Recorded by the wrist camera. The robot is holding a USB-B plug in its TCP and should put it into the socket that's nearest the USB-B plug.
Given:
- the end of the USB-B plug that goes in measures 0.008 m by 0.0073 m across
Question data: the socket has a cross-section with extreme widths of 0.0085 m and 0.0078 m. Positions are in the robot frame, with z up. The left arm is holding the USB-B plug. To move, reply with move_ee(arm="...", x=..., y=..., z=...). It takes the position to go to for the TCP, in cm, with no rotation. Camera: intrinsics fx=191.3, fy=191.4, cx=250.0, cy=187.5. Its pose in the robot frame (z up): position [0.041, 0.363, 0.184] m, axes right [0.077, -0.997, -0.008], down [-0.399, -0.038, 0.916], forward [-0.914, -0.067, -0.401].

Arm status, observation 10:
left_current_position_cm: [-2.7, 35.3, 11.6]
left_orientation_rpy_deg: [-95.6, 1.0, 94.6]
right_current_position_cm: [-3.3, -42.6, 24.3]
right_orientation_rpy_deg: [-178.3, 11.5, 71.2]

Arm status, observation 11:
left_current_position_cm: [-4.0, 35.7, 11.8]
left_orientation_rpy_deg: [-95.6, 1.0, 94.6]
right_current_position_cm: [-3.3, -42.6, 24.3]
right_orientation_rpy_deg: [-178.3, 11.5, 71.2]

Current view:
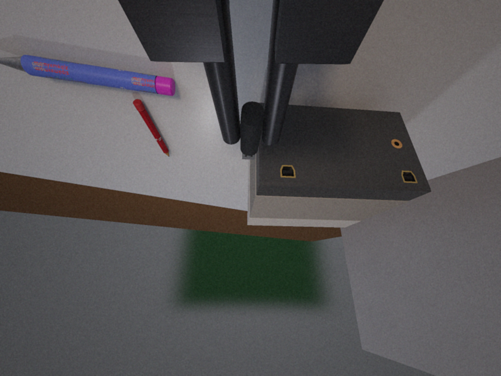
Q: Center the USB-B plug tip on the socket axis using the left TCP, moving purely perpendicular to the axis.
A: move_ee(arm="left", x=-4.0, y=32.8, z=12.2)
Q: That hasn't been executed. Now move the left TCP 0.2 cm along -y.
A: move_ee(arm="left", x=-4.0, y=35.5, z=11.8)
